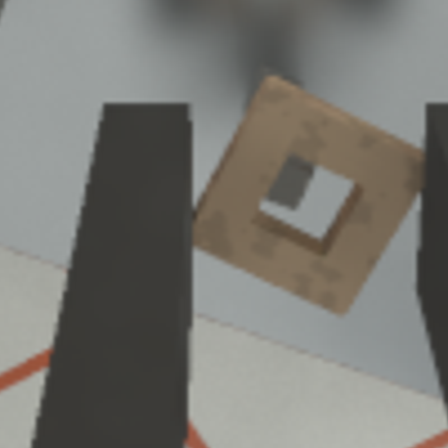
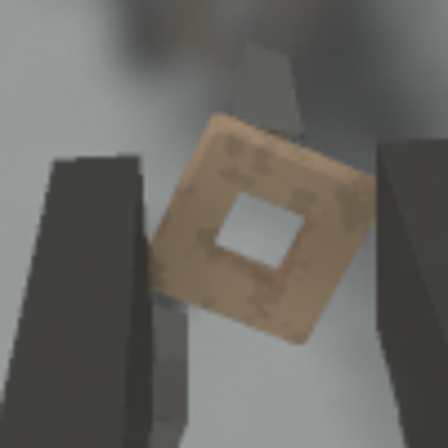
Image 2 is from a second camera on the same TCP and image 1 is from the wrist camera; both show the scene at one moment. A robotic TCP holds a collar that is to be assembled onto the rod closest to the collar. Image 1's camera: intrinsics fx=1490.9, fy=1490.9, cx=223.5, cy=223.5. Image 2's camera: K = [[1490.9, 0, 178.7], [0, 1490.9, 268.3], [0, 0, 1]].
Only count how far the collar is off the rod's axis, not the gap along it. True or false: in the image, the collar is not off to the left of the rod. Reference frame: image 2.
False

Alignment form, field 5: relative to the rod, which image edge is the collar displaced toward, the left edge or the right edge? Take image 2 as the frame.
Left edge

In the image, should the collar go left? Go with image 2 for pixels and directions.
No

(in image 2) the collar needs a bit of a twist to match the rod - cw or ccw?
ccw

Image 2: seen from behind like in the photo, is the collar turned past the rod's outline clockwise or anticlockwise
clockwise

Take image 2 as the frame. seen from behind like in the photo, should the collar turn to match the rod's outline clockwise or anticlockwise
anticlockwise

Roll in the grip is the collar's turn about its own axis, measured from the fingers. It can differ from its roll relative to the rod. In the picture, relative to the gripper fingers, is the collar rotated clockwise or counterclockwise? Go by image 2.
It's rotated clockwise.

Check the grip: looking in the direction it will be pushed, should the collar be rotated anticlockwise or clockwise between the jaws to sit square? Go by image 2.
It should be rotated anticlockwise between the jaws.

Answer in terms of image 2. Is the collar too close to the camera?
No.
